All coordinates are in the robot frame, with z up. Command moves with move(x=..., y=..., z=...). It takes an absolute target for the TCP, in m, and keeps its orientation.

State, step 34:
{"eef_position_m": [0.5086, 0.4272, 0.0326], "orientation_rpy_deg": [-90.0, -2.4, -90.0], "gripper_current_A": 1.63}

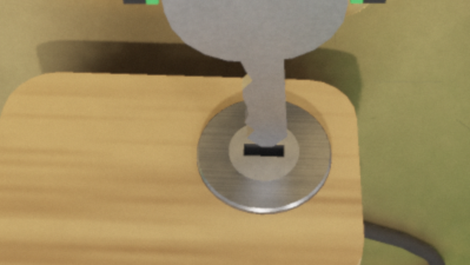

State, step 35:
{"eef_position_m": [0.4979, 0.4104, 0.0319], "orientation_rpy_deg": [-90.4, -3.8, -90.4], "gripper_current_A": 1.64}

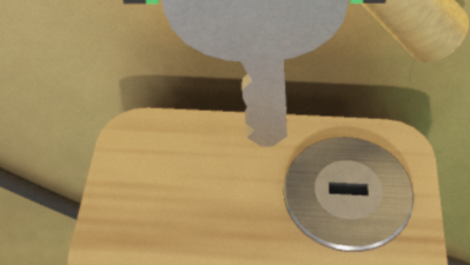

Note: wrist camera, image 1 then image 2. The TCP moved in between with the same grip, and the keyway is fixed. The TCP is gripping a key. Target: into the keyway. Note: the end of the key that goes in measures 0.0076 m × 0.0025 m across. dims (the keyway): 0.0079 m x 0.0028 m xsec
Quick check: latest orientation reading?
[-90.4, -3.8, -90.4]

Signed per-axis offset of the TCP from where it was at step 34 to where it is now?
[-0.0107, -0.0168, -0.0007]
